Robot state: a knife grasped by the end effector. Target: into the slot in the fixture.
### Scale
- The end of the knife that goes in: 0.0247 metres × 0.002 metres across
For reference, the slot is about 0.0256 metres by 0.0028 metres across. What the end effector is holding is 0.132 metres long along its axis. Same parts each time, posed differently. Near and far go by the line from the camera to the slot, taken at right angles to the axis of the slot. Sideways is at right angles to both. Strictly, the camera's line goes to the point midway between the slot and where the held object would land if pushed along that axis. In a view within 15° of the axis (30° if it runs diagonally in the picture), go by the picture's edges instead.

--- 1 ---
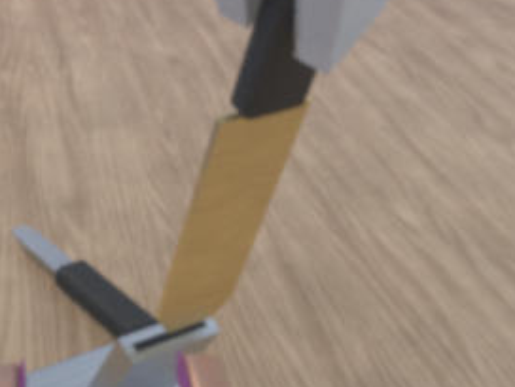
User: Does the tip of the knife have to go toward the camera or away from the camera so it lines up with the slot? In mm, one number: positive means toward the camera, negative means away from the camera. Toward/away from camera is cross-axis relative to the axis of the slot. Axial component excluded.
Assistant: 5.3

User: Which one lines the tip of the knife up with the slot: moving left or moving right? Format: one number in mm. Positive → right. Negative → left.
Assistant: -2.2

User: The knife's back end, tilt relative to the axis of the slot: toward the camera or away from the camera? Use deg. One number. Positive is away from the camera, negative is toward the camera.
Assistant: 1

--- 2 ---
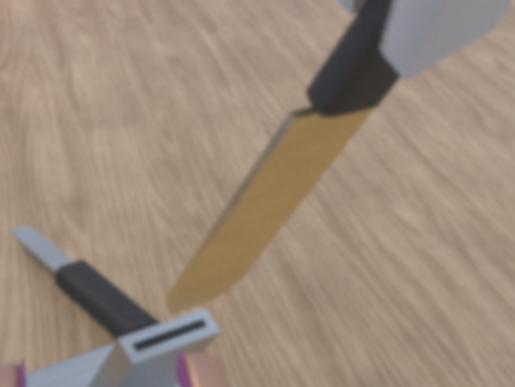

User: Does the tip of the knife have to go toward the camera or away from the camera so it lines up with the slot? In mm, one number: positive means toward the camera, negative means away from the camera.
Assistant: 0.0

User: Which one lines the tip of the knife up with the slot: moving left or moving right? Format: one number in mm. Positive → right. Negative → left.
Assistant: 0.0

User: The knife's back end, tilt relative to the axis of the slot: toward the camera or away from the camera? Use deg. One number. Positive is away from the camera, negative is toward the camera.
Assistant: 0

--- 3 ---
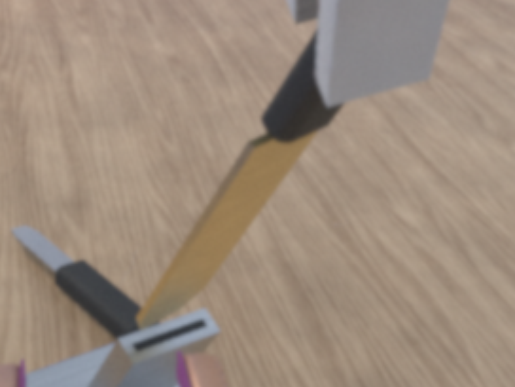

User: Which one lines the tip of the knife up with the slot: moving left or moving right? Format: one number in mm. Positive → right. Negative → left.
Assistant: 5.0

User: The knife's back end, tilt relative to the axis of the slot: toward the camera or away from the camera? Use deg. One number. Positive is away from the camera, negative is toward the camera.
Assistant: 0

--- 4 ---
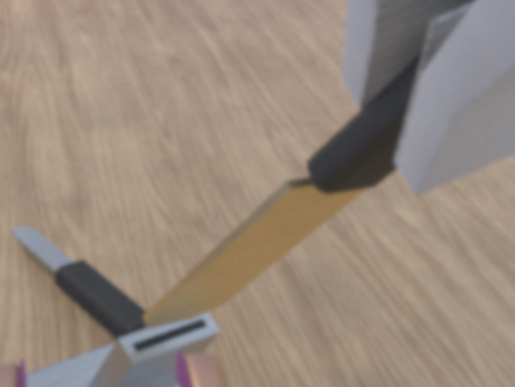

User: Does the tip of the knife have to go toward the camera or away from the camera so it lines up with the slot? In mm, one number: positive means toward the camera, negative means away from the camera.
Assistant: -3.7

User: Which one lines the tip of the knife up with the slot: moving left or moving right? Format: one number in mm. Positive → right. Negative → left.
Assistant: 2.2

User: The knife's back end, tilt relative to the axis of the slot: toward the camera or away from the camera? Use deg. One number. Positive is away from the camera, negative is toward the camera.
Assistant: -4

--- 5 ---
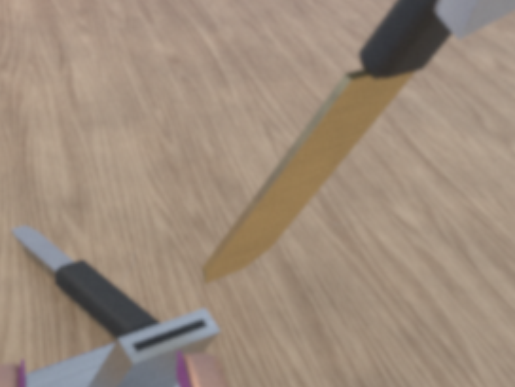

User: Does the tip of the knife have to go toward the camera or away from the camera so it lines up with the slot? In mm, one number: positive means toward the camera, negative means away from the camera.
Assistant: 14.4

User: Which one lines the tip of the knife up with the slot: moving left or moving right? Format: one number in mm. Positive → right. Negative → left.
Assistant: -2.0

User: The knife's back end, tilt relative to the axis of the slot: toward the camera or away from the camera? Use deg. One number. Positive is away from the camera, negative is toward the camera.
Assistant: 2

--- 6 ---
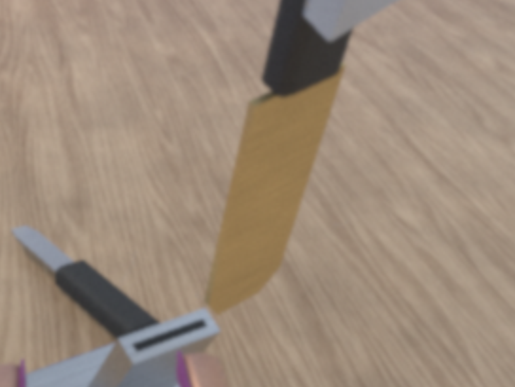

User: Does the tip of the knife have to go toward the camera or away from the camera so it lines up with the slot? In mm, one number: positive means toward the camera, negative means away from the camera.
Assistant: 13.0

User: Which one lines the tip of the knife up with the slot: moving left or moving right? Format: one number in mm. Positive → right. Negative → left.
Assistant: -9.3

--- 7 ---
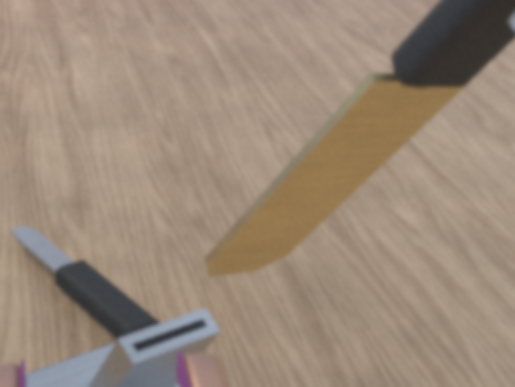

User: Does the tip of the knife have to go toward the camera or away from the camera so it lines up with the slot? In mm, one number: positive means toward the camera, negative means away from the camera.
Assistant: 5.6

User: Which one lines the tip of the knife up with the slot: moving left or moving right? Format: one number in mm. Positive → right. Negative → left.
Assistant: -3.1

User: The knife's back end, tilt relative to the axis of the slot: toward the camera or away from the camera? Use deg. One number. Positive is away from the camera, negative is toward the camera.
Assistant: -3

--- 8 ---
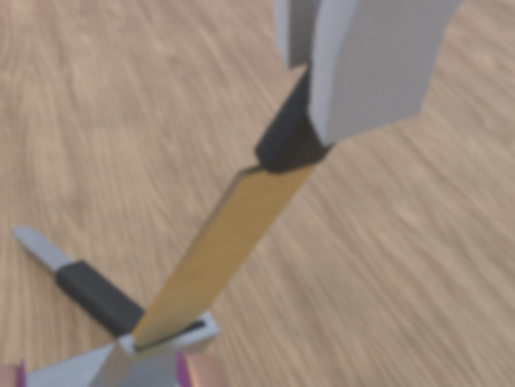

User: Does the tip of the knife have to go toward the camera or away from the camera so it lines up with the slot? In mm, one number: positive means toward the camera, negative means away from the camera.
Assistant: -4.0

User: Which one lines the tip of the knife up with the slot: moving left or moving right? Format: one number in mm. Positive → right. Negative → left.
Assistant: 2.2

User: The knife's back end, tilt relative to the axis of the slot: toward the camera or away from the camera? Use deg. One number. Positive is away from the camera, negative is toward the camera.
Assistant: 0
